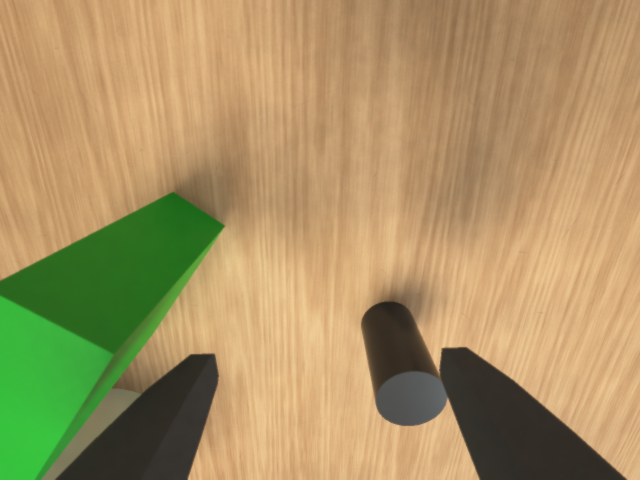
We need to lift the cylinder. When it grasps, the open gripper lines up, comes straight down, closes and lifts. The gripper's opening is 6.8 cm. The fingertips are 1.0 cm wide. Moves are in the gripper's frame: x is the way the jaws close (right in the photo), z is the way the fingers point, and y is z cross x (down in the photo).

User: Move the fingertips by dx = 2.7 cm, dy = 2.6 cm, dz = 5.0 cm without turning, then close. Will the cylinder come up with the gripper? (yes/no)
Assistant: yes

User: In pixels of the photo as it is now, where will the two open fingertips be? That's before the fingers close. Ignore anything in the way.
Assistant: [312, 332] and [457, 328]

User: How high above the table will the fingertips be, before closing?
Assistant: 1.0 cm

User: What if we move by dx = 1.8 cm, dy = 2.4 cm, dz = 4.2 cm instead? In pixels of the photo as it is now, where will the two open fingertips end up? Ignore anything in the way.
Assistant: [292, 341] and [444, 337]

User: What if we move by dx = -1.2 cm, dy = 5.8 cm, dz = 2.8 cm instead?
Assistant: [226, 426] and [379, 422]

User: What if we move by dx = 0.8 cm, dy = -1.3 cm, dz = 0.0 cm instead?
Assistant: [237, 328] and [472, 322]

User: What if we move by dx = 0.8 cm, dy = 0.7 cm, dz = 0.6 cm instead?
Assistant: [250, 368] and [457, 363]

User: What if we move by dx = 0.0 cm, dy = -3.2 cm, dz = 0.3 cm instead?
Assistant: [203, 266] and [448, 259]

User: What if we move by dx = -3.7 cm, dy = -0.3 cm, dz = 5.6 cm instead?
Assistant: [172, 275] and [319, 271]

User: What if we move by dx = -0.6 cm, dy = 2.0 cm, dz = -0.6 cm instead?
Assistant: [202, 431] and [422, 426]
